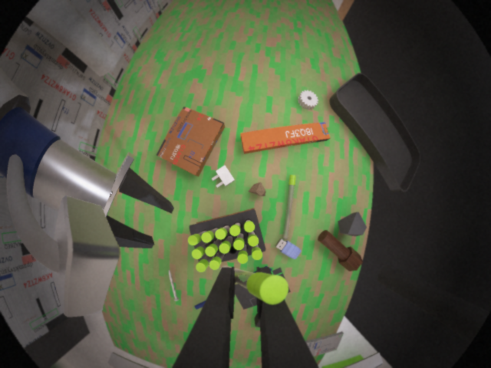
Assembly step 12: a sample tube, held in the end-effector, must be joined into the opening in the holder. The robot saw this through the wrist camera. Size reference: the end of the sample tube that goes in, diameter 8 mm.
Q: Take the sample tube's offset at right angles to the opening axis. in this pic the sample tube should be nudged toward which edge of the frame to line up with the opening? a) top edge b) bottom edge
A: a

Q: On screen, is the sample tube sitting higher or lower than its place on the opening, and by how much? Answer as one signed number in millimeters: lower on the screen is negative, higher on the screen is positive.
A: -2 mm

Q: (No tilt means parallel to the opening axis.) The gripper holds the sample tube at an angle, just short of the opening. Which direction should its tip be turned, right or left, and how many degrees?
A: Right, 16 degrees

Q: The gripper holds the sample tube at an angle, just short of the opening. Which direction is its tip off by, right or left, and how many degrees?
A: Left, 16 degrees

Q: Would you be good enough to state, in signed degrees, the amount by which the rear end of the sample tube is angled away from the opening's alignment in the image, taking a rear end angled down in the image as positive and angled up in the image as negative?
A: -15°

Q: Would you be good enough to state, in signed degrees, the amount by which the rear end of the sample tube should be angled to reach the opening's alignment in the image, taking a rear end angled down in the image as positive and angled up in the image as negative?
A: +15°

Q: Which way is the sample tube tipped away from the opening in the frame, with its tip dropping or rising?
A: dropping
